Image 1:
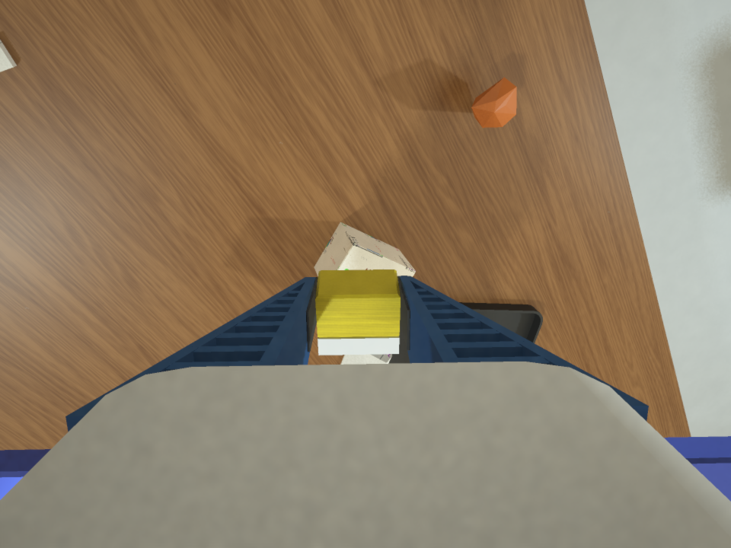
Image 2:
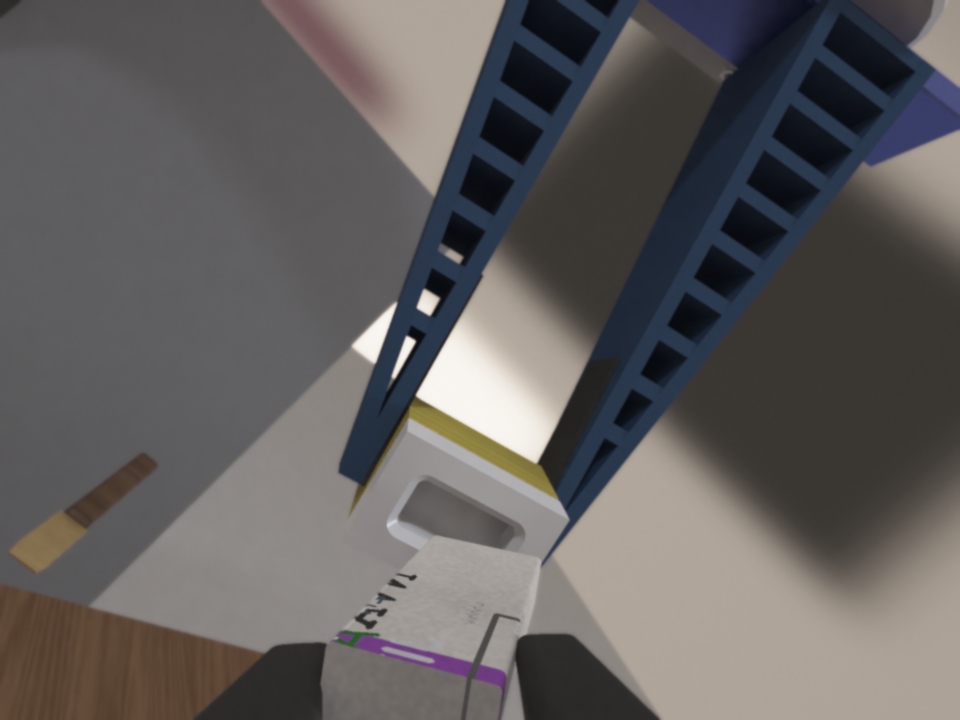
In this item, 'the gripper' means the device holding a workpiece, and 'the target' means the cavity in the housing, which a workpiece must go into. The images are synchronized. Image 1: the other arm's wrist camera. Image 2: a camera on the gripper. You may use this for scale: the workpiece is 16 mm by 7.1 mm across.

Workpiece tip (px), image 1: (371, 348)
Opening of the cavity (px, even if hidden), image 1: (358, 338)
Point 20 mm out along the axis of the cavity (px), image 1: (359, 381)
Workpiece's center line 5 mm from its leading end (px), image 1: (366, 359)
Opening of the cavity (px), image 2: (457, 530)
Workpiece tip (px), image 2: (482, 570)
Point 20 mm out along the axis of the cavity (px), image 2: (465, 608)
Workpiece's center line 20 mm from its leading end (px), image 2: (446, 632)
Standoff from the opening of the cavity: 5.7 mm
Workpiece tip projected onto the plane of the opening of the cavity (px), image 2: (478, 550)
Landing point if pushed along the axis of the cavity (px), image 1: (371, 336)
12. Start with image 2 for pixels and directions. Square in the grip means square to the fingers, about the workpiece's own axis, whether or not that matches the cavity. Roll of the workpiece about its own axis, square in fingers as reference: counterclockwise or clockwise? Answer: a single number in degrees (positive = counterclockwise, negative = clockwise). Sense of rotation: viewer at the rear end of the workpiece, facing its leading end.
-10
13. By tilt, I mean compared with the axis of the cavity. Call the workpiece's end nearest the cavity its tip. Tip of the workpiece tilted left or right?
Right
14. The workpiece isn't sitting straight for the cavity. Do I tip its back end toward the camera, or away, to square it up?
Away
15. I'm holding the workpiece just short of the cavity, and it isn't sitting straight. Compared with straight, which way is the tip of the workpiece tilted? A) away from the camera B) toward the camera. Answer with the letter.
A
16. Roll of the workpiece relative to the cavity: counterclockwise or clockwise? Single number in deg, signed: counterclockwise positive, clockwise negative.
+23
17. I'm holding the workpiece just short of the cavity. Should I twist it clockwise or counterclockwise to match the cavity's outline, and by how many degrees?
Clockwise, 23 degrees.
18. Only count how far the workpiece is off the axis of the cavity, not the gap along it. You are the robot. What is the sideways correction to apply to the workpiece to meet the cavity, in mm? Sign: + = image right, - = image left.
-2.8 mm
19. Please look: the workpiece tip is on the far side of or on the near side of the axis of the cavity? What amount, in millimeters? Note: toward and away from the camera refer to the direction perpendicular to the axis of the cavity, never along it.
3.9 mm to the far side
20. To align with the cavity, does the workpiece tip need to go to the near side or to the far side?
Near side
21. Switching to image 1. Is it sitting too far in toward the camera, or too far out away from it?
Too far out away from it
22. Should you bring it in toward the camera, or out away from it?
In toward the camera
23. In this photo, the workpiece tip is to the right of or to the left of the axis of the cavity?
Right
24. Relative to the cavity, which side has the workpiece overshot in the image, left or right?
Right
